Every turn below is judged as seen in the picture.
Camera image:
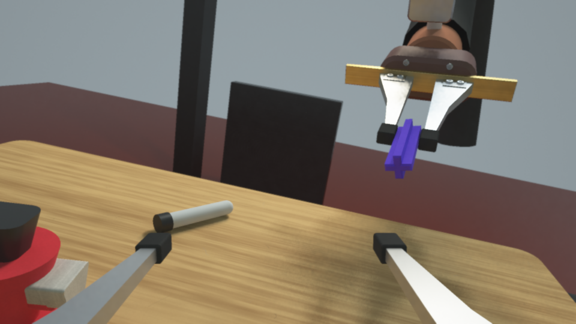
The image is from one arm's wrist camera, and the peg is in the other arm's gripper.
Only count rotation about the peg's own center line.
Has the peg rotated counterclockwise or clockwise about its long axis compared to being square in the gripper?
counterclockwise
